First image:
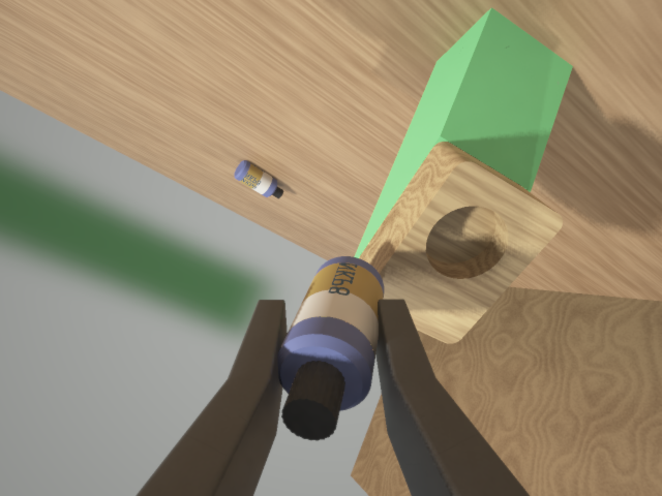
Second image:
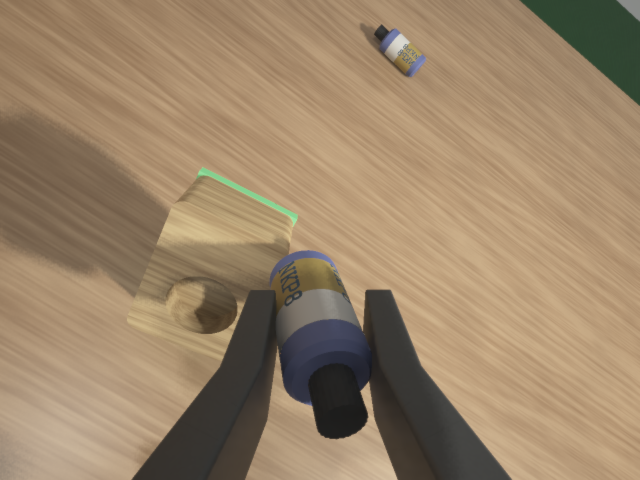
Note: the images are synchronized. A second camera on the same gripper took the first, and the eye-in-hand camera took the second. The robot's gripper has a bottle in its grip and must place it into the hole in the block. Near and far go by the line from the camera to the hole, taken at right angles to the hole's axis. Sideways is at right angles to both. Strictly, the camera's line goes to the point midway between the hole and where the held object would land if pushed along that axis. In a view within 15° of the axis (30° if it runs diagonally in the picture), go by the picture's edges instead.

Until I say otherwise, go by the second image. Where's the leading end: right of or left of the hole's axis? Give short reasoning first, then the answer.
Leading end at (303, 276), hole at (201, 306)
Gap along the axis ≈ 2.1 mm
Pushed straight in, it lands at (303, 273)
Its miss has a component of 89.1 px right
Scale that way ≈ 2.71 px/mm
Offset = 89.1 / 2.71 = 32.9 mm
So: right

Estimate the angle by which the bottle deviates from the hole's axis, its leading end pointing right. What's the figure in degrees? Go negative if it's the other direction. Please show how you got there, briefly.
Leading end at (303, 276)
50 mm back along its center line: (334, 392)
If it were straight, that would be at (295, 389)
The difference has a component of 39.4 px right
At about 4.01 px/mm, that's 39.4 / 4.01 = 9.8 mm
Its rear end leans asin(9.8 / 50) = 11° that way, so its leading end points left
So: -11

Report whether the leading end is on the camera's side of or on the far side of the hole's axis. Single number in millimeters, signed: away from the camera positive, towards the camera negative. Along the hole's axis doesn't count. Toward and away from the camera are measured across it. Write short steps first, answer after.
The second image: leading end at (303, 276), hole at (201, 306)
The first image: leading end at (349, 285), hole at (466, 244)
Let g be the gap along the axis, d the offset away from the second image's camera, and s the offset to the right in the second image
s ≈ 32.8 mm
In the second image it looks -22.1 mm out along the axis: 0.65 g + 0.75 d - 0.13 s = -22.1
In the first image it looks -8.9 mm out along the axis: 0.54 g - 0.49 d - 0.69 s = -8.9
Solving: g = 2.2 mm, d = -25.6 mm
So: -25.6
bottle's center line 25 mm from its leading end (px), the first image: (336, 328)
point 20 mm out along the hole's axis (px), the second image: (185, 343)
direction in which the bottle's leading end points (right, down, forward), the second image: [-0.19, -0.49, 0.85]
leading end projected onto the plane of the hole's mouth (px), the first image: (349, 282)

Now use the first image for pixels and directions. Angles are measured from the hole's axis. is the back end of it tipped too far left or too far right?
left

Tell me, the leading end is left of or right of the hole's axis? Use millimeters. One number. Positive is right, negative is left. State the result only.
-41.7

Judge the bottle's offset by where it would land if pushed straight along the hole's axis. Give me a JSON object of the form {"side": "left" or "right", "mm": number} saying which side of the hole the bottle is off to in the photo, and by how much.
{"side": "left", "mm": 41.7}
